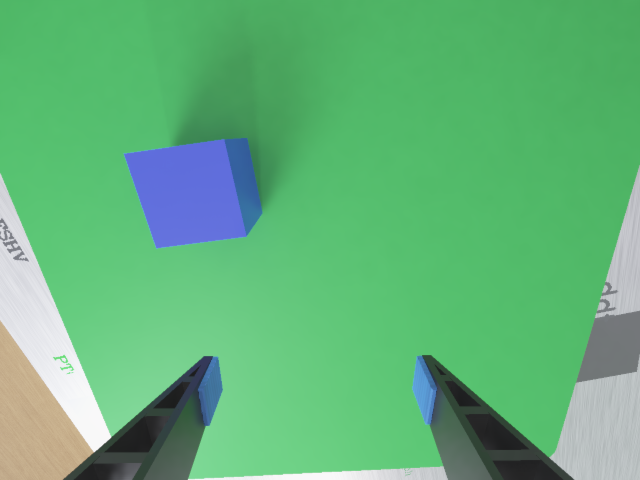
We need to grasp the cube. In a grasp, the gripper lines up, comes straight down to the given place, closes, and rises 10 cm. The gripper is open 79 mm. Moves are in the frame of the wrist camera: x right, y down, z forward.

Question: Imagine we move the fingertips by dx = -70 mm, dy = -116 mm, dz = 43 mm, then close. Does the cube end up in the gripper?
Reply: No

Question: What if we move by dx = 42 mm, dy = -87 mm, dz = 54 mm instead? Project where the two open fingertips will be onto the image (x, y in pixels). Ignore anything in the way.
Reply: [322, 185] and [455, 185]

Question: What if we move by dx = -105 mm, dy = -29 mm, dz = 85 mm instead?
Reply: [111, 276] and [225, 276]

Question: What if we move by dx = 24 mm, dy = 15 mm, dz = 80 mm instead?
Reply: [295, 342] and [411, 341]

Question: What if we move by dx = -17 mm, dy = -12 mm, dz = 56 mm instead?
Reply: [223, 311] and [356, 310]

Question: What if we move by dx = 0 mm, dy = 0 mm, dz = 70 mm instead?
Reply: [257, 324] and [379, 324]

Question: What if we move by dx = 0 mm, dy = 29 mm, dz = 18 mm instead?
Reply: [234, 417] and [401, 416]

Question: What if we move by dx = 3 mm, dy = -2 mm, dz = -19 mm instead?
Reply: [212, 389] and [439, 388]
